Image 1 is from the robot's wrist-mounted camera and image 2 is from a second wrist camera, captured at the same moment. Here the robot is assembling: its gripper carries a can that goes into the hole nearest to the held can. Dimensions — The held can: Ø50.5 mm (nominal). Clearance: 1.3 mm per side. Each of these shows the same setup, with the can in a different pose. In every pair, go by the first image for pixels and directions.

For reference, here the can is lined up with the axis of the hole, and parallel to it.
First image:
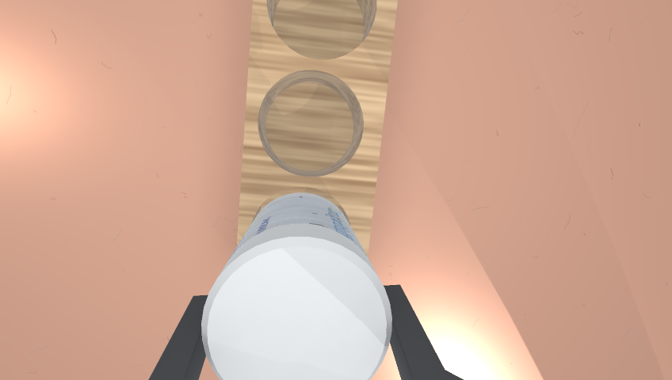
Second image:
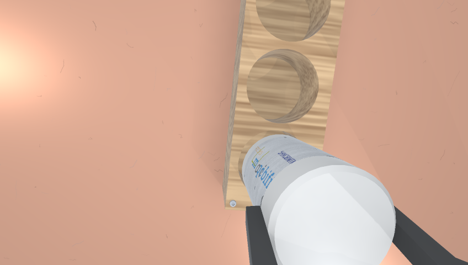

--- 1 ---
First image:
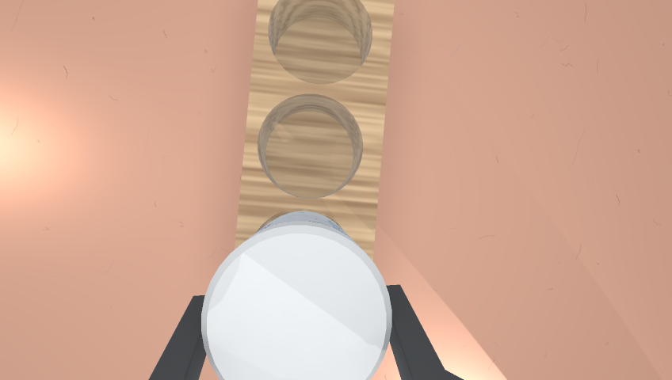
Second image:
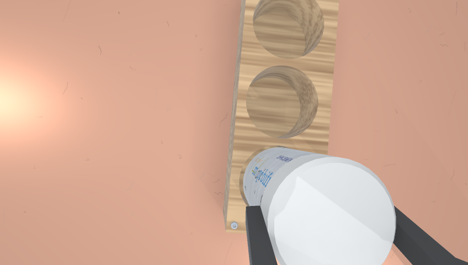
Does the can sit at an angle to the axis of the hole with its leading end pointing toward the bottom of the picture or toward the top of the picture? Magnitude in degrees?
0°

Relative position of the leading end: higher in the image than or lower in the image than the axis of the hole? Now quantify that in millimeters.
0.0 mm

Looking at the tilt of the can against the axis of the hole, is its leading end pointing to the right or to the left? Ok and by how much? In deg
0°
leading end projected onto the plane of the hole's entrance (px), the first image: (302, 261)

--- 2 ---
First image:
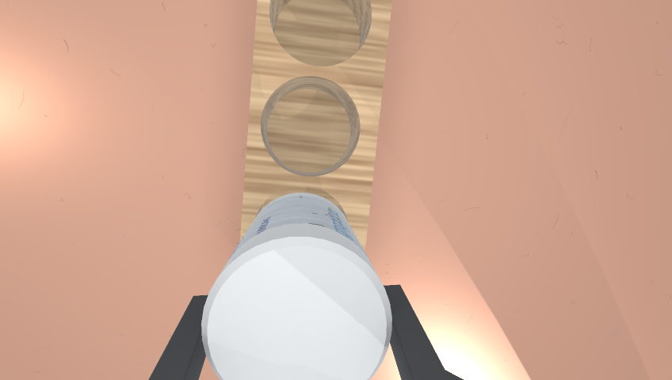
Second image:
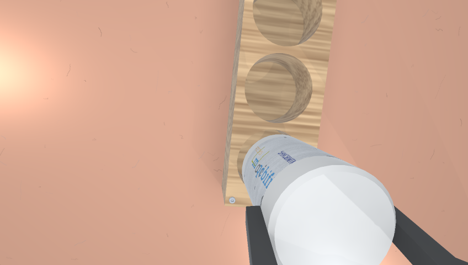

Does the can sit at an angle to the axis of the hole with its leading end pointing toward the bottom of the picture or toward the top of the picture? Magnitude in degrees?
2° up

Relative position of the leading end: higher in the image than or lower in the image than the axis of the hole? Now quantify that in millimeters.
0.1 mm higher

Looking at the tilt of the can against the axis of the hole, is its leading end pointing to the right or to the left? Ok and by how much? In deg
1° right
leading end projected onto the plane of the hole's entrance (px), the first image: (301, 233)

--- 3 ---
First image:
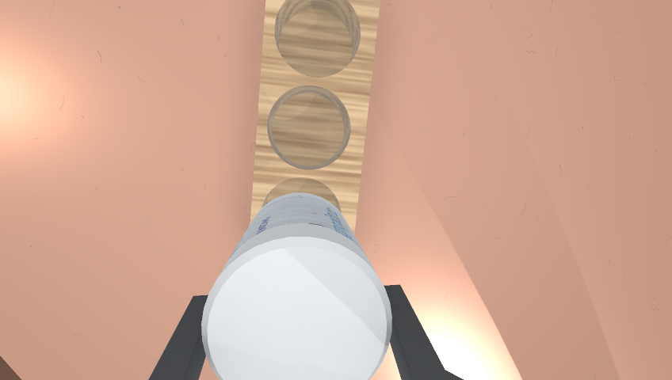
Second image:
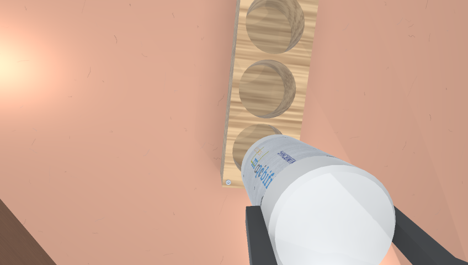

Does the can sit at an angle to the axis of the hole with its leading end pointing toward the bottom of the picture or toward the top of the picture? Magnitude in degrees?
0°

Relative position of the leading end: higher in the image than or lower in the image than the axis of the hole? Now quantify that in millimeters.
0.0 mm

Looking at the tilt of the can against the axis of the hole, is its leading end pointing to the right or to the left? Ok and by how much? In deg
0°
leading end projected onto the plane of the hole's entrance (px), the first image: (300, 217)
